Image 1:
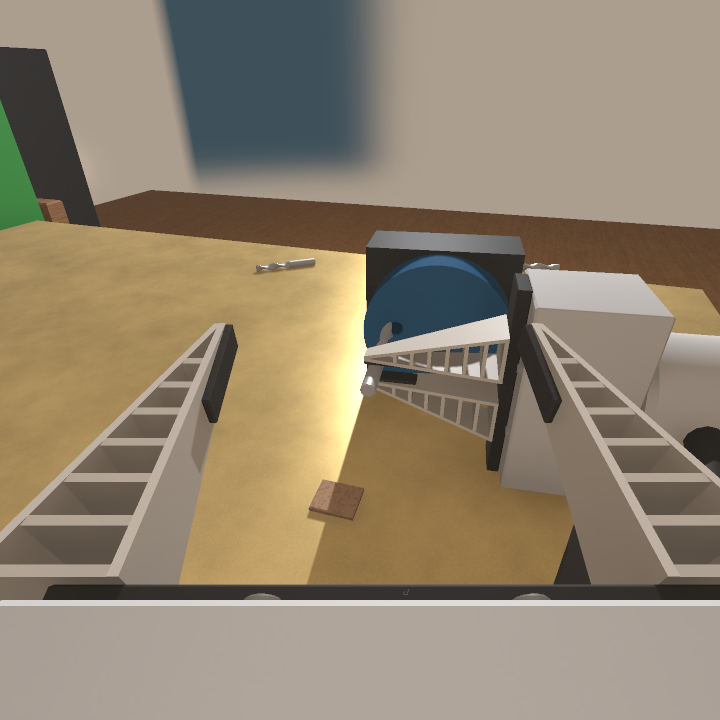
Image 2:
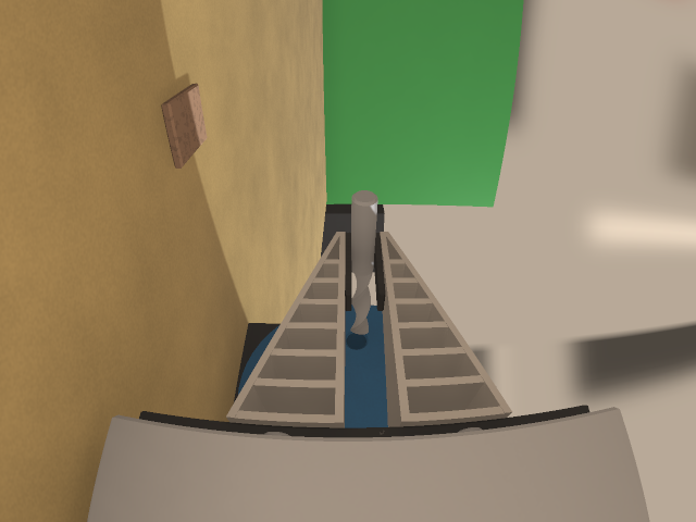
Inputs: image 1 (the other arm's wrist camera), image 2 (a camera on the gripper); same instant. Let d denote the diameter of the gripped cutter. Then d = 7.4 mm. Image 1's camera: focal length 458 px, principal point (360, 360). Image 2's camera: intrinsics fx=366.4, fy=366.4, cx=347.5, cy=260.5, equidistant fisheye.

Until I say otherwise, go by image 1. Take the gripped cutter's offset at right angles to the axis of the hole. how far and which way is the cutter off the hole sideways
3.7 mm left
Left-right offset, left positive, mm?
3.7 mm
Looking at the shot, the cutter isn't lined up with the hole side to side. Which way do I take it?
Right
